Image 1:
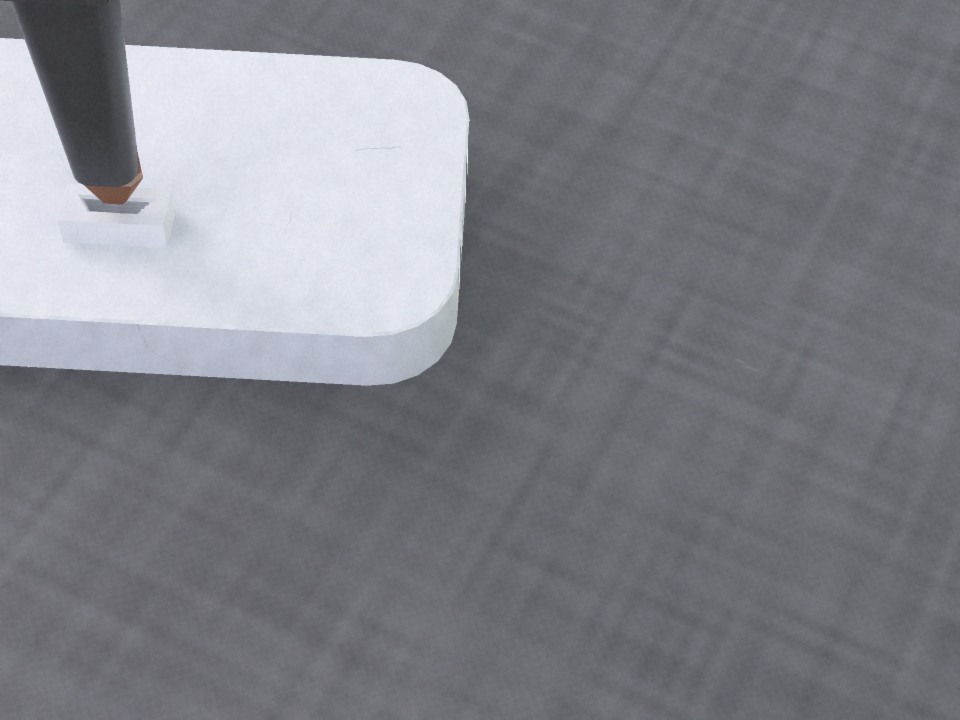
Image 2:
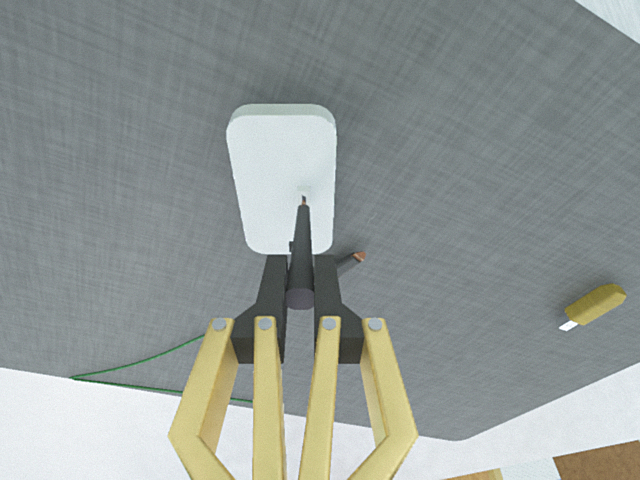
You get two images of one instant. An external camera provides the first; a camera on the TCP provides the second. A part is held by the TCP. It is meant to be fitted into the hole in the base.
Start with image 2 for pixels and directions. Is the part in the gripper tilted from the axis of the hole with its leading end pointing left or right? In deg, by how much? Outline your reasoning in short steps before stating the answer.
Leading end at [304, 202]
50 mm back along its center line: [300, 281]
If it were straight, that would be at [300, 281]
The difference has a component of 0.0 px left
At about 2.49 px/mm, that's 0.0 / 2.49 = 0.0 mm
Its rear end leans asin(0.0 / 50) = 0° that way
So: 0°
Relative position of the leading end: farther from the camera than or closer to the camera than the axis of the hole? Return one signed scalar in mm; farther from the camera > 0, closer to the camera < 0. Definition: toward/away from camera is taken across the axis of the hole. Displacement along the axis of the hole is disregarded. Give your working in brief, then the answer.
Image 2: leading end at [304, 202], hole at [304, 202]
Image 1: leading end at [113, 201], hole at [114, 204]
Let g be the gap along the axis, d the offset away from image 2's camera, and s the offset to the right in image 2
s ≈ 0.0 mm
In image 2 it looks 0.3 mm out along the axis: 0.63 g + 0.78 d = 0.3
In image 1 it looks 0.0 mm across the axis (right is positive): -0.92 d - 0.39 s = 0.0
Solving: g = 0.5 mm, d = 0.0 mm
So: 0.0
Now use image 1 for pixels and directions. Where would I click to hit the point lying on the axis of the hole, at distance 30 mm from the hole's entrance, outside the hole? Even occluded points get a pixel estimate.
[71, 20]
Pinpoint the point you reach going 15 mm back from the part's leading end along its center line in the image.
[93, 115]
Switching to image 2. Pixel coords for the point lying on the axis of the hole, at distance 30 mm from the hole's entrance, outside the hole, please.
[302, 244]
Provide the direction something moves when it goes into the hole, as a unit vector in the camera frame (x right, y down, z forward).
[0.00, -0.71, 0.71]
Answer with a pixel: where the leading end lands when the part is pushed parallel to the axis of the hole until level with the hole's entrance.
[304, 202]
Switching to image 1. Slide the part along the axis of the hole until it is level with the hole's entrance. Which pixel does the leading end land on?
[114, 204]
